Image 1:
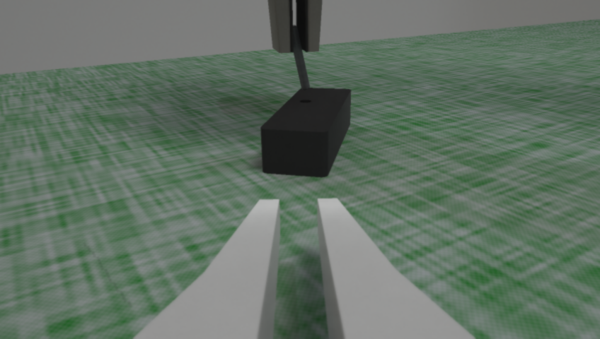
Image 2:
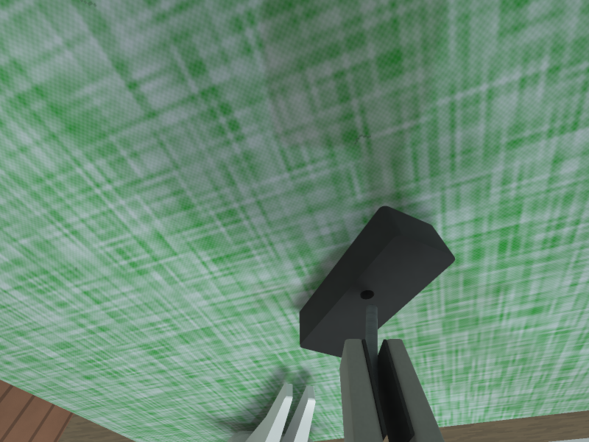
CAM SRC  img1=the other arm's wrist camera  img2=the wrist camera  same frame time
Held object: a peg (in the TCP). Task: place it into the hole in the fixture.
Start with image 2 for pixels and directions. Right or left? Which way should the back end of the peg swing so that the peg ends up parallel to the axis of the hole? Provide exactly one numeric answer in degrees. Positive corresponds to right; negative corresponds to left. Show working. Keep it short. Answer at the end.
Leading end at (371, 306)
20 mm back along its center line: (371, 356)
If it were straight, that would be at (385, 355)
The difference has a component of 14.0 px left
At about 2.96 px/mm, that's 14.0 / 2.96 = 4.7 mm
Its back end leans asin(4.7 / 20) = 14° that way, so its leading end points right
Answer: 14
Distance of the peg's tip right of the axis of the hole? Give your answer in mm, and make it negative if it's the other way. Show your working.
Leading end at (371, 306), hole at (367, 294)
Gap along the axis ≈ 6.2 mm
Pushed straight in, it lands at (368, 294)
Its miss has a component of 1.3 px right
Scale that way ≈ 2.41 px/mm
Offset = 1.3 / 2.41 = 0.5 mm
Answer: 0.5
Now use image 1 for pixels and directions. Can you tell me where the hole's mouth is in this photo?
(305, 101)
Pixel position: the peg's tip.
(306, 88)
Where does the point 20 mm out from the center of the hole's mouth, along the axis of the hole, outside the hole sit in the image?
(305, 60)
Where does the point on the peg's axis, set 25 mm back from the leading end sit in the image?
(295, 39)
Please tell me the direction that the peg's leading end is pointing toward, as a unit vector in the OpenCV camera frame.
[0.21, 0.85, 0.48]
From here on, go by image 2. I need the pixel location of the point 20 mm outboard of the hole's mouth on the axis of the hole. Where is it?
(379, 339)
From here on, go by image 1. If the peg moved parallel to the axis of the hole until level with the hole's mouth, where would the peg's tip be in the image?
(306, 101)
